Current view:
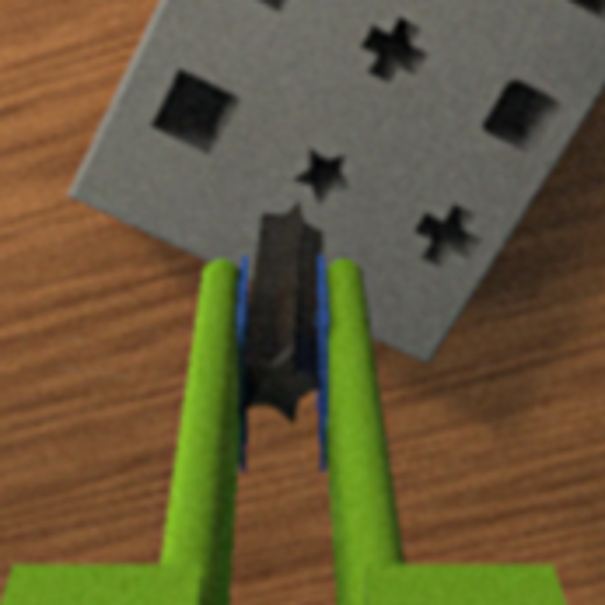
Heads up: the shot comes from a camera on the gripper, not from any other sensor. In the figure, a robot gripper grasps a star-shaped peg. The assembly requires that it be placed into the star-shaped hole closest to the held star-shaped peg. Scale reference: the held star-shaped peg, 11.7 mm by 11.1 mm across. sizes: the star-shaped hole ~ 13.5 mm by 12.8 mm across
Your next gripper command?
Swing the star-shaped peg's rear end 5° away from the viewer, pivoting on its tip. Twist it 27° clockwise, as seen from its rear end. Shift the star-shaped peg 8 mm to the right and 7 mm away from the viewer. Then guide it straight in.
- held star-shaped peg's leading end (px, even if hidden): [289, 230]
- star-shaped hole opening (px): [324, 175]
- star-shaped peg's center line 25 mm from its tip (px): [286, 276]
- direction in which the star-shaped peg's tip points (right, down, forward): [0.02, -0.31, 0.95]
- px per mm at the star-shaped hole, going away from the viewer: 4.3
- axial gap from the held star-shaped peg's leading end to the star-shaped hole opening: 49 mm
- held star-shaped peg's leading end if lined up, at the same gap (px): [332, 265]
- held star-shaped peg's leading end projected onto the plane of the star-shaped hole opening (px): [288, 145]
